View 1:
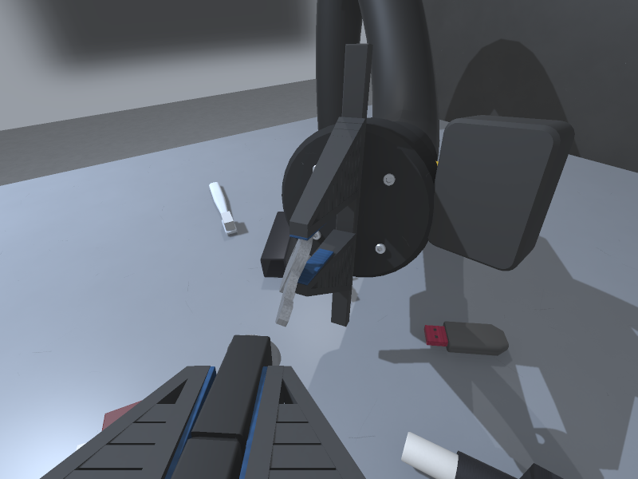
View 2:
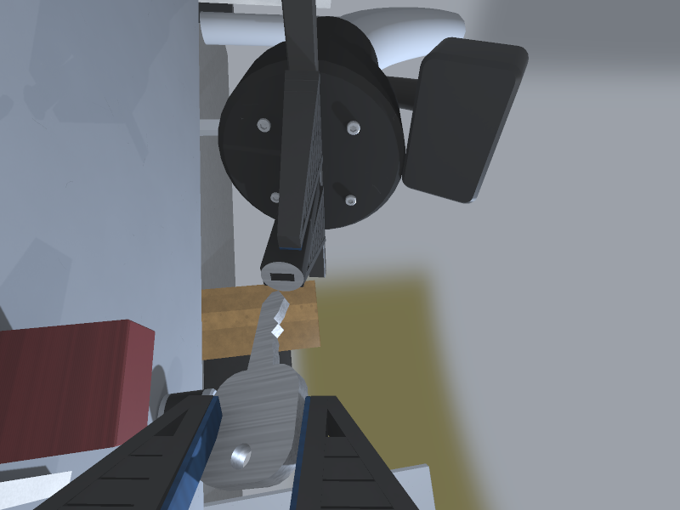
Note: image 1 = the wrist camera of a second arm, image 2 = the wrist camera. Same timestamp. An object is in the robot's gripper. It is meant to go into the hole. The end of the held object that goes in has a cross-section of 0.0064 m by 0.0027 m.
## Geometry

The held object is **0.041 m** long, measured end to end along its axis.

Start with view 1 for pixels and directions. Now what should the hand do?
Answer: Swing the object's tail end 2 degrees to the far side, pivoting on its tip. Roll it 23 degrees clockwise, as seen from its tail end. Move the object 4.3 mm left and 2.6 mm to the far side. Then slide it straight in.

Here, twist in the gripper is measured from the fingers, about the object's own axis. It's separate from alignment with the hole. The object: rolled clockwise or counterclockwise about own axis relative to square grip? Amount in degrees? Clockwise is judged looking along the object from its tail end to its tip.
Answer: Counterclockwise, 22 degrees

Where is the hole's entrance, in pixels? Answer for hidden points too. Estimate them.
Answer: [253, 356]

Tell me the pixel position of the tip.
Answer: [282, 322]

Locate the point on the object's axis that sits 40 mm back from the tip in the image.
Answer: [299, 249]

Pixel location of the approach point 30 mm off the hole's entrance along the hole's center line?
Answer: [277, 284]

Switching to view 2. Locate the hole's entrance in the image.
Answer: [282, 277]

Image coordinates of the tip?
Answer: [278, 294]

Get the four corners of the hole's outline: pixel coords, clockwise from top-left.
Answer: [269, 272], [293, 273], [294, 281], [271, 280]

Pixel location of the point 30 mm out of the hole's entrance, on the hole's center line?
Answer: [258, 376]

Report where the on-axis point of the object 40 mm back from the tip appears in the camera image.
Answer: [243, 479]

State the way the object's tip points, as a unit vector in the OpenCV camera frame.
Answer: [0.01, -0.69, 0.72]

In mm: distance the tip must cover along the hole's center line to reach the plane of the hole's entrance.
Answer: 10.4 mm

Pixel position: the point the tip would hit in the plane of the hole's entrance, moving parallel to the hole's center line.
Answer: [284, 265]

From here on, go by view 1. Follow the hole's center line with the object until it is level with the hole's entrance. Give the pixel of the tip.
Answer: [274, 352]
